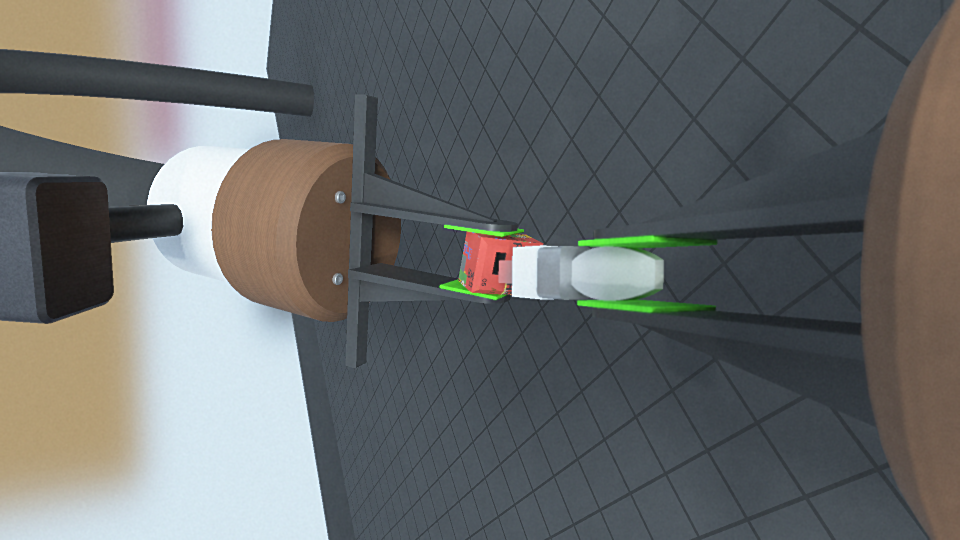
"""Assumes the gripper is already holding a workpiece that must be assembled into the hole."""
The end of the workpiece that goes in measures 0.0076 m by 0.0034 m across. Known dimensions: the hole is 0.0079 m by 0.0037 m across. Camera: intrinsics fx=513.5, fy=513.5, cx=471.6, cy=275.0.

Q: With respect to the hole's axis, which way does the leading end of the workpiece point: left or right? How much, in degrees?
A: Left, 7°
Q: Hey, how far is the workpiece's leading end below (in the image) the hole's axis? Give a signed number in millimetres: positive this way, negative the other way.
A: 1.8
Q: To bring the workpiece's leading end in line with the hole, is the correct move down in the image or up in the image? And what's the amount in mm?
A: Up, 1.8 mm
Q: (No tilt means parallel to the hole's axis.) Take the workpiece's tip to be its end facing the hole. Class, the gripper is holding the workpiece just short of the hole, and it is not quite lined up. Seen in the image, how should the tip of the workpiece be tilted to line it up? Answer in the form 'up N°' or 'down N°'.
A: up 16°
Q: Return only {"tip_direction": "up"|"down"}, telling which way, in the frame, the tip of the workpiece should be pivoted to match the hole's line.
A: {"tip_direction": "up"}
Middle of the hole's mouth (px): (499, 263)
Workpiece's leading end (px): (502, 271)
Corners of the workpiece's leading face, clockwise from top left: (498, 260), (507, 260), (506, 282), (498, 282)
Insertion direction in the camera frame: [-0.35, -0.30, 0.89]
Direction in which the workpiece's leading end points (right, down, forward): [-0.45, -0.01, 0.89]
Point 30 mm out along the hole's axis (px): (539, 291)
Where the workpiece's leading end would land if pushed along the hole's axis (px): (498, 268)
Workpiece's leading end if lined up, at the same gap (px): (503, 266)
